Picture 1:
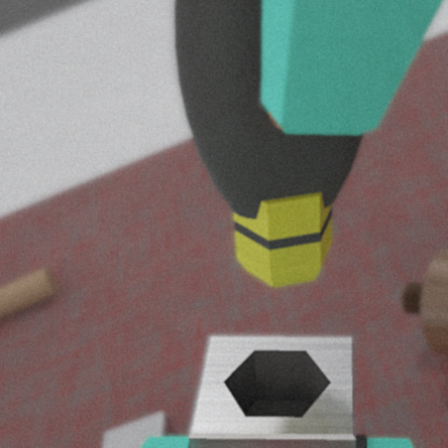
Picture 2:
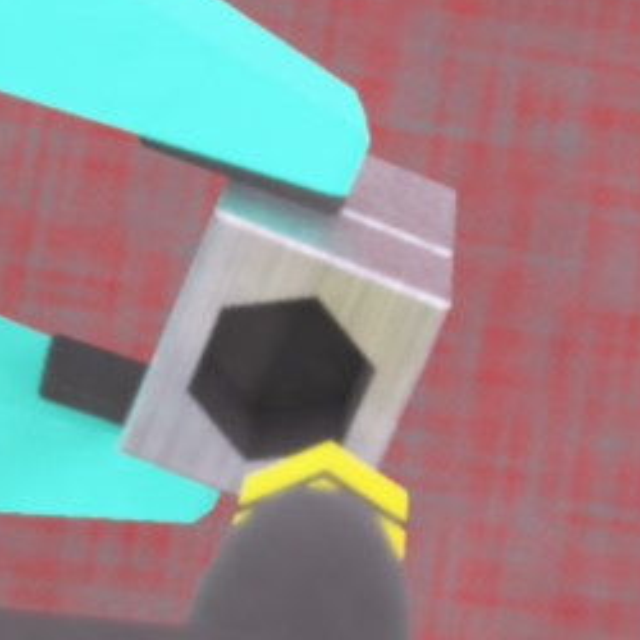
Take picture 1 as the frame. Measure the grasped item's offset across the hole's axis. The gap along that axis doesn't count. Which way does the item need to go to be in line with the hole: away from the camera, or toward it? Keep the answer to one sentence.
It needs to go toward the camera.
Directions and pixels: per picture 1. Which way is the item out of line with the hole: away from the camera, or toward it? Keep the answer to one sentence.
It is out of line away from the camera.
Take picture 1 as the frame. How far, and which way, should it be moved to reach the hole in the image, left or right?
1.8 mm left
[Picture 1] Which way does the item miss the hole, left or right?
right
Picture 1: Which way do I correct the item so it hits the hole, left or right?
left
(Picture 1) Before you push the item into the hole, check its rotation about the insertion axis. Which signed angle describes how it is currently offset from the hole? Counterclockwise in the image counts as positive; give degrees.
+17.2°
